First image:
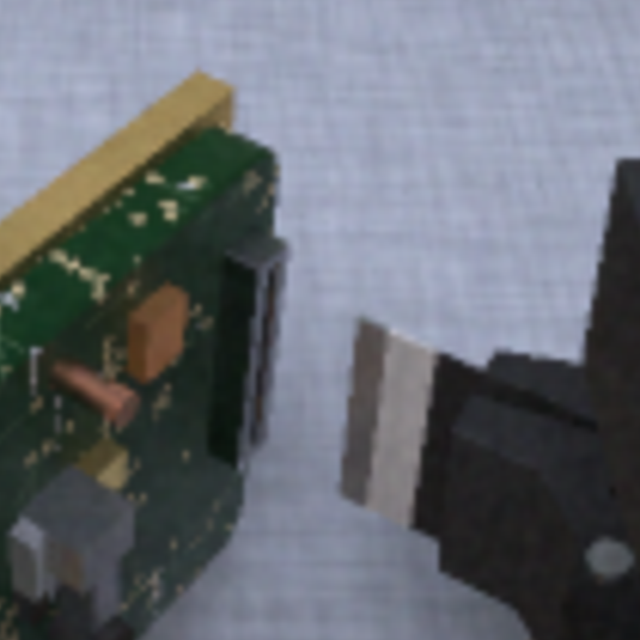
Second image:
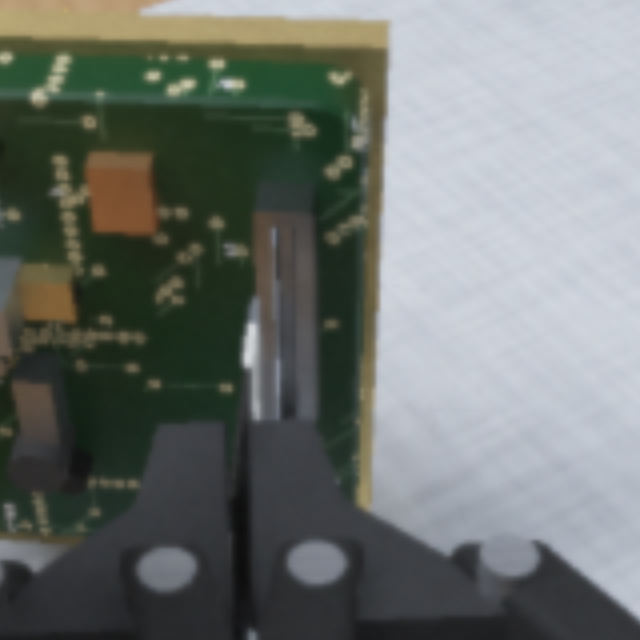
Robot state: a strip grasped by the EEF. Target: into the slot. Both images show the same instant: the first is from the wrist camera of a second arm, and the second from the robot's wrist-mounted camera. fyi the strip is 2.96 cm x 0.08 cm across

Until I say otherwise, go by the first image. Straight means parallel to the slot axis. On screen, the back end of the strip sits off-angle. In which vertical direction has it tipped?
Up

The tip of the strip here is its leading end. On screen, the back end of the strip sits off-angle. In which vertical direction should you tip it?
Down

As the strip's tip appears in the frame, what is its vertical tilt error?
Tip tilted down

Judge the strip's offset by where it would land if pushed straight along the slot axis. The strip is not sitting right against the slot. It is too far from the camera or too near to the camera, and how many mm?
Too near to the camera, by 2.3 mm.
